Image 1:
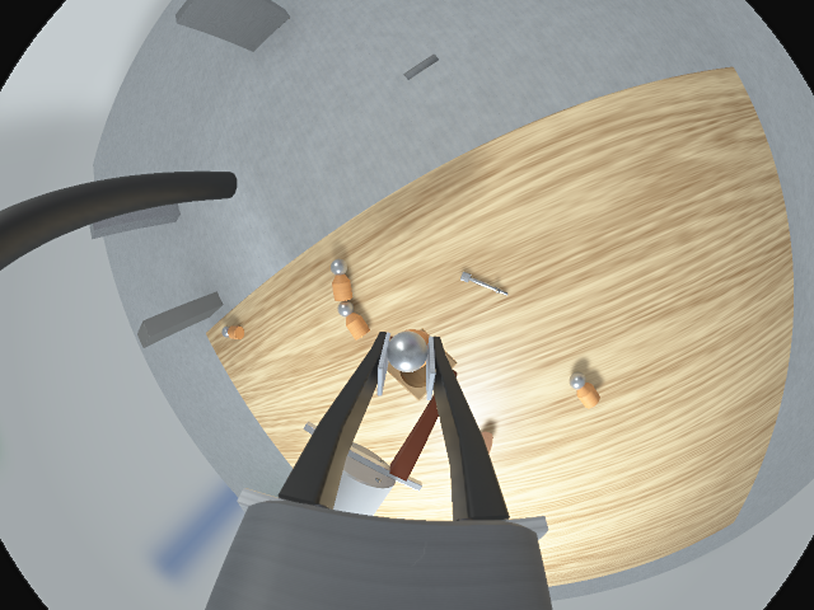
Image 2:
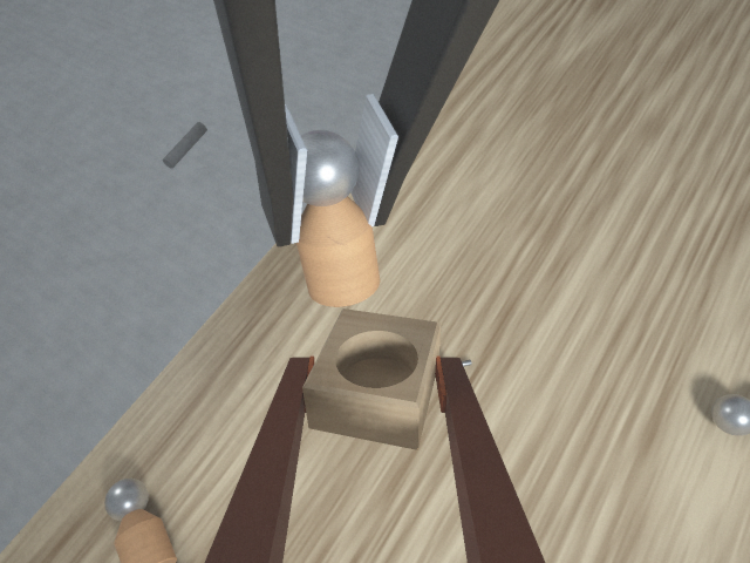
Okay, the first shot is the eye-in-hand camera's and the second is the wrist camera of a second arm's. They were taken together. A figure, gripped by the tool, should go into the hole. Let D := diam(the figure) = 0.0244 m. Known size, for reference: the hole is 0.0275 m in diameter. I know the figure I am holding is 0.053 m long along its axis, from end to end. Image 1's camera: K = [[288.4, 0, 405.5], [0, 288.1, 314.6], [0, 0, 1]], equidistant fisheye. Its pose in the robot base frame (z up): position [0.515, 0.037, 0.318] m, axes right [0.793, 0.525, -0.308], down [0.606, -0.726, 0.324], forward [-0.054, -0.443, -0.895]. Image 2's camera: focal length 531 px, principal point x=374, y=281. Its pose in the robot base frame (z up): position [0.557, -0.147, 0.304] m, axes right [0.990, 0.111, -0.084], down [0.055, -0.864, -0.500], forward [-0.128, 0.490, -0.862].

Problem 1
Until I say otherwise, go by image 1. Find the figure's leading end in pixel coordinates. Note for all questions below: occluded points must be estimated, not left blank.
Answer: x=415, y=347

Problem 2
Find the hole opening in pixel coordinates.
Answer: x=418, y=369

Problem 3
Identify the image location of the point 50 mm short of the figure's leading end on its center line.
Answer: x=405, y=352

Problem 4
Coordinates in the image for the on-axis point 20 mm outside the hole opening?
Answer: x=417, y=375

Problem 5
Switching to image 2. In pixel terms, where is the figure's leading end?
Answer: x=344, y=285

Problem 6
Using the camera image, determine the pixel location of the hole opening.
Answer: x=376, y=357

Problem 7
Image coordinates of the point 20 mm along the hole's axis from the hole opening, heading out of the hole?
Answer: x=374, y=310

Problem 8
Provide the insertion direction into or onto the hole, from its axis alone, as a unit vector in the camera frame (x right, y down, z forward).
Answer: [0.03, 0.82, 0.57]

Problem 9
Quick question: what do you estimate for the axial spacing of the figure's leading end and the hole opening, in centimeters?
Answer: 1.86 cm

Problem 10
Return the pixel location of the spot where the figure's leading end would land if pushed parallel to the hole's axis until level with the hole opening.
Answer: x=347, y=328

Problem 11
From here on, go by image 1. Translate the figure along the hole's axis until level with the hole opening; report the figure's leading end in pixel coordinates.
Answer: x=416, y=345

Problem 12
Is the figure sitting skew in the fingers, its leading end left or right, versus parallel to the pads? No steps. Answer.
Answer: Right

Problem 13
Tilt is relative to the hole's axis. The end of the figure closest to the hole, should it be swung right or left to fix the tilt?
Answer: It should be swung left.

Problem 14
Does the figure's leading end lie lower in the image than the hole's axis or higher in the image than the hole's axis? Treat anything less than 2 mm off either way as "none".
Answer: Higher

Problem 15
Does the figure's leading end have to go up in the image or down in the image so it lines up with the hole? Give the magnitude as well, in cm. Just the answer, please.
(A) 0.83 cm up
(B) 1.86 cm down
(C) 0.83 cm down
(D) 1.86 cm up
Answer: B

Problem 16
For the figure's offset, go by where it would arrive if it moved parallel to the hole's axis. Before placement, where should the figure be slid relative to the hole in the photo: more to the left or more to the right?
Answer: It should be slid more to the right.

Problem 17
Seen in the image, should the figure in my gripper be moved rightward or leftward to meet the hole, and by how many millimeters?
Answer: Rightward, 1.3 mm

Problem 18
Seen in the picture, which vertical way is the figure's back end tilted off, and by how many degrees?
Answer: Up, 2.7°
